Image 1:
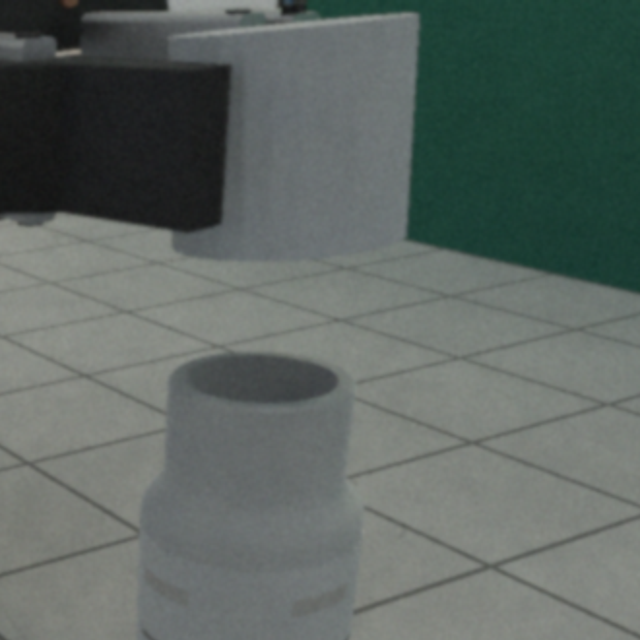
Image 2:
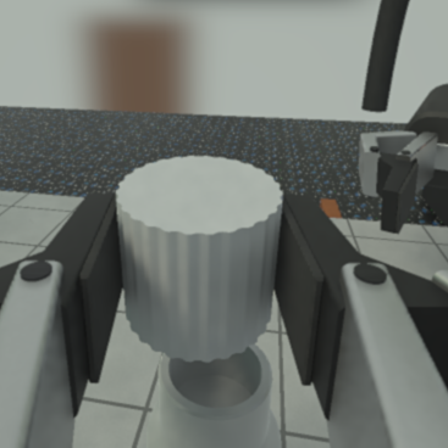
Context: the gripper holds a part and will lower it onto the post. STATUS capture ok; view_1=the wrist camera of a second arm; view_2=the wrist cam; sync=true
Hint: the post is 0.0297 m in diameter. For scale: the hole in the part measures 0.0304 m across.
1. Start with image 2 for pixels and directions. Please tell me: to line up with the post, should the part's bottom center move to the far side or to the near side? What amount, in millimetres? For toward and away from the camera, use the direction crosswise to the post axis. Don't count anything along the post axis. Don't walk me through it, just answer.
1.1 mm to the far side
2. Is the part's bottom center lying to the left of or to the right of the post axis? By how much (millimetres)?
4.6 mm left
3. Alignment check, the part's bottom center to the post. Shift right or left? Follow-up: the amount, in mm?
4.6 mm right
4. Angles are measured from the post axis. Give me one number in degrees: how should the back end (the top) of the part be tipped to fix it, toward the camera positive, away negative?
-5°
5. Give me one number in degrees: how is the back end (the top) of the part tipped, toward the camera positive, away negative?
+5°
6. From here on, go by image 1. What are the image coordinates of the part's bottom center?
(286, 240)
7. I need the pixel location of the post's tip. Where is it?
(260, 377)
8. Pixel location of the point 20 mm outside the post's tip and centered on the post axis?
(270, 253)
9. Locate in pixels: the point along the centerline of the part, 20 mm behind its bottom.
(289, 104)
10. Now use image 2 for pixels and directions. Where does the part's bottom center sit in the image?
(198, 301)
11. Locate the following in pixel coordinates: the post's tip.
(214, 366)
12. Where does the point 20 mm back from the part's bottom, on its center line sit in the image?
(198, 231)
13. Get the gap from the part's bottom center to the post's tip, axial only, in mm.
21.2
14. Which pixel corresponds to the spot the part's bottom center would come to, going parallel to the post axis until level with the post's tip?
(197, 369)
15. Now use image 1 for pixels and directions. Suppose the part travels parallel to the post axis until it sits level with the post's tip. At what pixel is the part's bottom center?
(275, 370)
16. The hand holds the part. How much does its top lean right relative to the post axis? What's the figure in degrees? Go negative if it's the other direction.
-3
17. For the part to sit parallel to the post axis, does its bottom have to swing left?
Yes
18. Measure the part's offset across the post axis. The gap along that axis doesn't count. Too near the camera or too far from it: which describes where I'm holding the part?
Too far from it.
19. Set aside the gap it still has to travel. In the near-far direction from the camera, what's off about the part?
It's too far from the camera.
